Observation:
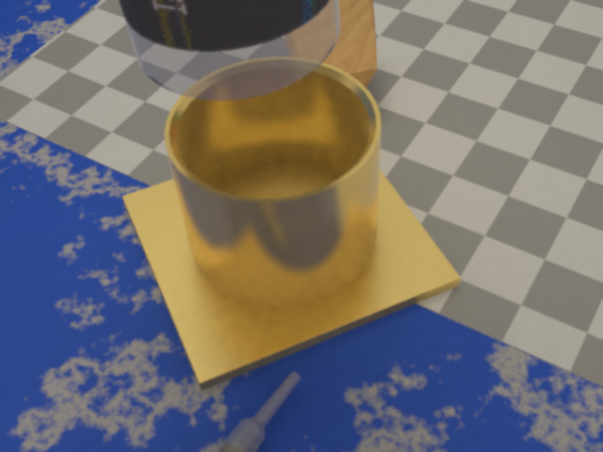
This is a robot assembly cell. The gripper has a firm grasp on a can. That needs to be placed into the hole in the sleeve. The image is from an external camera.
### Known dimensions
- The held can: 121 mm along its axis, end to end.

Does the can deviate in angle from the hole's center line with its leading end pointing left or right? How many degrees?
3° right

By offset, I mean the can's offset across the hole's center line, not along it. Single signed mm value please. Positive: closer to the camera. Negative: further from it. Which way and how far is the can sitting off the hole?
-0.9

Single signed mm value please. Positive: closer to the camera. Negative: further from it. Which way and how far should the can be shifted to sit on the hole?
0.9

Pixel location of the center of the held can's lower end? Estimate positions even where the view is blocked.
(238, 38)

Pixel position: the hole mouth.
(272, 123)

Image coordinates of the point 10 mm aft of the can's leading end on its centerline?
(233, 9)

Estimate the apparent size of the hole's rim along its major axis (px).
195

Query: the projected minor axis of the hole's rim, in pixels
130

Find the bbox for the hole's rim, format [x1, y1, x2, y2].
[175, 63, 369, 193]

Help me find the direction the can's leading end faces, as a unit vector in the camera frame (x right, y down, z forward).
[0.10, 0.66, 0.75]

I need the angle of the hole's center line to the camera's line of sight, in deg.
49

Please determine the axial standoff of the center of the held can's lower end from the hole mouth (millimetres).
34.7

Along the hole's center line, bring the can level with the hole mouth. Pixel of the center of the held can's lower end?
(249, 123)

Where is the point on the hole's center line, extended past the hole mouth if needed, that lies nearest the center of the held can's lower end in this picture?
(264, 37)
